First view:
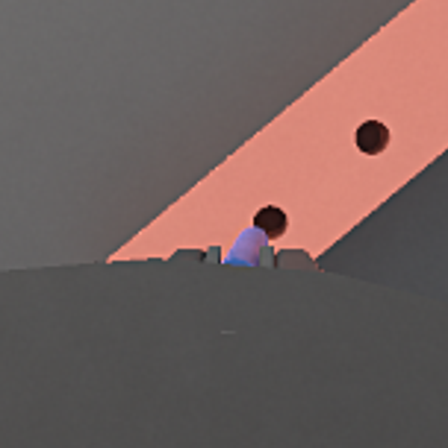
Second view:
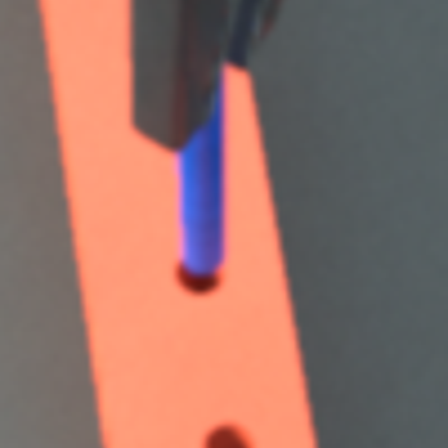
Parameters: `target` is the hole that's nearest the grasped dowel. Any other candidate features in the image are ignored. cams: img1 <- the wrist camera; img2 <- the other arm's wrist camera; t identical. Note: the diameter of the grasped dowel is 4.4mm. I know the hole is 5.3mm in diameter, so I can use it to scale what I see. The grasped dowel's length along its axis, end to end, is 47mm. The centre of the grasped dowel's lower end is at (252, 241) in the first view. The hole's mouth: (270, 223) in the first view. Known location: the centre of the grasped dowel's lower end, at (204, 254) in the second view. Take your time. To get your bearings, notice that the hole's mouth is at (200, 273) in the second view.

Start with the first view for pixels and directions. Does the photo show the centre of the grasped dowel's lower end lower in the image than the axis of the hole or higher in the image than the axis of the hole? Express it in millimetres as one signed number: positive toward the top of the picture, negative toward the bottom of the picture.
-2.0
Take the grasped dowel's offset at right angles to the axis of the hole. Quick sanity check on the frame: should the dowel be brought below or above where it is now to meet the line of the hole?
Above
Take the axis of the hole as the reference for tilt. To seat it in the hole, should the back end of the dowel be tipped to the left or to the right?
right
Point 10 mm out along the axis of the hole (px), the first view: (270, 228)
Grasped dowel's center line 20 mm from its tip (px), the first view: (246, 255)
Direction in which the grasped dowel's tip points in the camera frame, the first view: [0.03, -0.06, 1.00]
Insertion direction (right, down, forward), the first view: [0.00, -0.06, 1.00]
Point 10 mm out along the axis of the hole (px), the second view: (200, 224)
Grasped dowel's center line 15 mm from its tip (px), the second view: (202, 177)
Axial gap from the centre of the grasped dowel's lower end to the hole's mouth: 9.8 mm
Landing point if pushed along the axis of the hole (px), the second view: (203, 300)
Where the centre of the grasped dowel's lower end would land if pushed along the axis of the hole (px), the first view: (253, 236)
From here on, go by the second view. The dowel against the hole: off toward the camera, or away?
toward the camera
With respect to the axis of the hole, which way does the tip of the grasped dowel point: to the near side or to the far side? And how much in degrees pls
1 deg to the far side
